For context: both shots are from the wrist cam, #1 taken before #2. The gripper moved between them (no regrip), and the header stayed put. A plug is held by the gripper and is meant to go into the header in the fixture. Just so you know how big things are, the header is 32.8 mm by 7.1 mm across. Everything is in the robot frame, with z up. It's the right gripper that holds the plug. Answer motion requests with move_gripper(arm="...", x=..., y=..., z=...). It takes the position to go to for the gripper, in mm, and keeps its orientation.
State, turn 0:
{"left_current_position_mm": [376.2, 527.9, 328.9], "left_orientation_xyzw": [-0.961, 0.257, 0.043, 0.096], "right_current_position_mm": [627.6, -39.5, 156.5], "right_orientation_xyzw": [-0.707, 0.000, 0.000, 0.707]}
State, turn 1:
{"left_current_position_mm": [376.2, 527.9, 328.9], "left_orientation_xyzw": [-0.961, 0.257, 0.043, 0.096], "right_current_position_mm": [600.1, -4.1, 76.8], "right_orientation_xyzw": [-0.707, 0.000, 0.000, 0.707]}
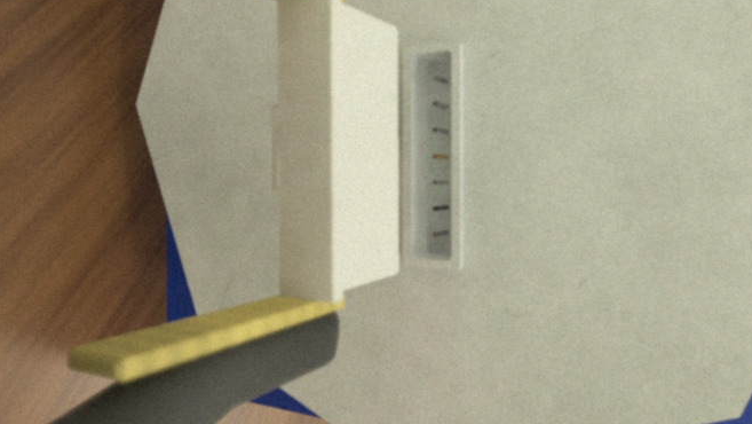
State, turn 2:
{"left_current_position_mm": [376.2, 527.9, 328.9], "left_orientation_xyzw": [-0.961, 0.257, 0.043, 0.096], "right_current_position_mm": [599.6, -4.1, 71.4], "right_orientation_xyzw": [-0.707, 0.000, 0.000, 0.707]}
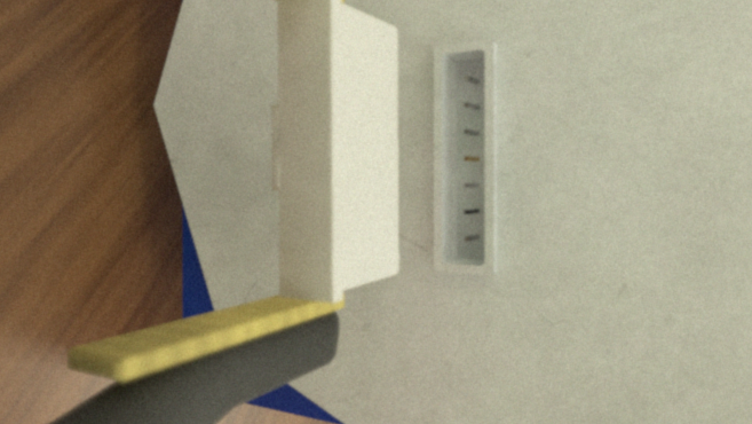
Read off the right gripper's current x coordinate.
599.6
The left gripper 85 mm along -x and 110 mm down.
move_gripper(arm="left", x=291.2, y=527.9, z=218.9)
